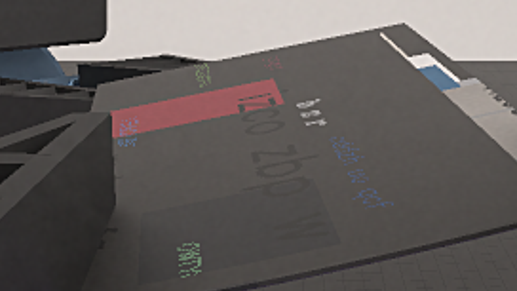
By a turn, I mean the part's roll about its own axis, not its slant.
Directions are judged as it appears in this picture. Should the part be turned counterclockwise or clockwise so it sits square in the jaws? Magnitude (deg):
Clockwise, 10°
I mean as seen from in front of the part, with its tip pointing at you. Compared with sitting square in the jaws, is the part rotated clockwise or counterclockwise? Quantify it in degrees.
Clockwise, 10°
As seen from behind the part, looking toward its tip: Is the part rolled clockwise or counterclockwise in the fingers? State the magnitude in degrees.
Counterclockwise, 10°
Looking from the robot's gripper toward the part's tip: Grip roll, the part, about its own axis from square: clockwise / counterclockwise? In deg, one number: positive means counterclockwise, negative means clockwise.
10
